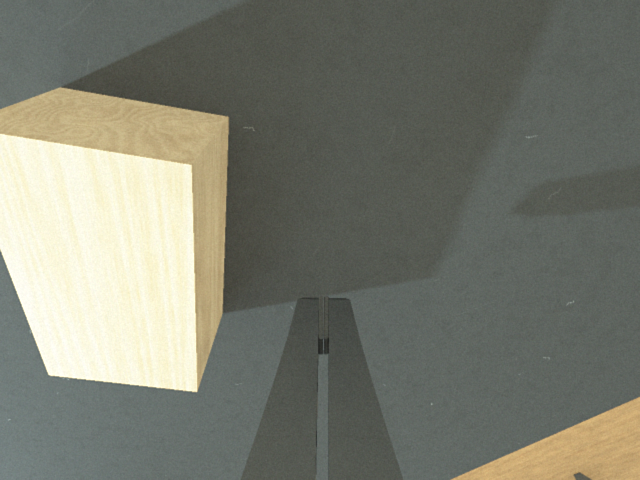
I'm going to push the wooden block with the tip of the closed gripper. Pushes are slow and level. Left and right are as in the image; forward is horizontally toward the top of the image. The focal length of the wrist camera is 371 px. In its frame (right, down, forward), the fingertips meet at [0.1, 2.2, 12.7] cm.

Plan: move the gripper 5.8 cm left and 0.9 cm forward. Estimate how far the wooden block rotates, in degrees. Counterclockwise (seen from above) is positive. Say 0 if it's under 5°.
0
